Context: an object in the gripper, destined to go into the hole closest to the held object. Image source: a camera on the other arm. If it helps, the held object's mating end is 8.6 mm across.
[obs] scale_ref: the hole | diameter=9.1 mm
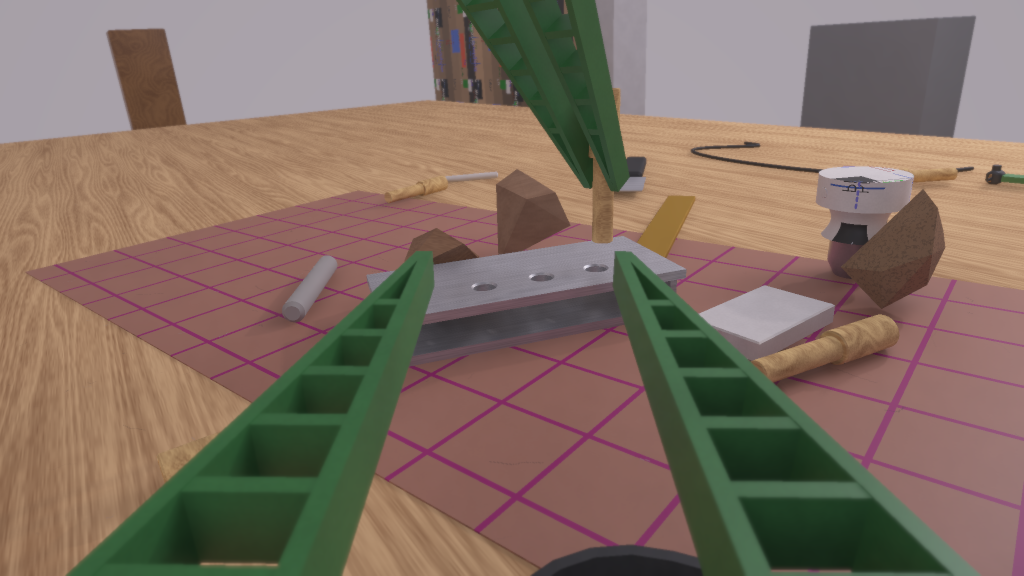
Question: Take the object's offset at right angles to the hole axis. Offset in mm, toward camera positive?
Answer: -3.1 mm

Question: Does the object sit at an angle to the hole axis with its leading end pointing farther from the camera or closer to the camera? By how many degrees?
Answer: 4° closer

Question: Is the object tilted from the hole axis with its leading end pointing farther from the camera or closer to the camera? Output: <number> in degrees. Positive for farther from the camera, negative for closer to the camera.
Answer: -4
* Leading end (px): x=602, y=241
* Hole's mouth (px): x=595, y=267
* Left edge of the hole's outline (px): x=585, y=268
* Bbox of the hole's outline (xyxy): [585, 264, 606, 271]
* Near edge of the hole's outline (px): x=595, y=271
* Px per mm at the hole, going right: 2.4
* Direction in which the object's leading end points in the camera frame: [0.03, 0.96, 0.29]
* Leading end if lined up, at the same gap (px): x=595, y=243
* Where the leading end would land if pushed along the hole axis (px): x=602, y=265
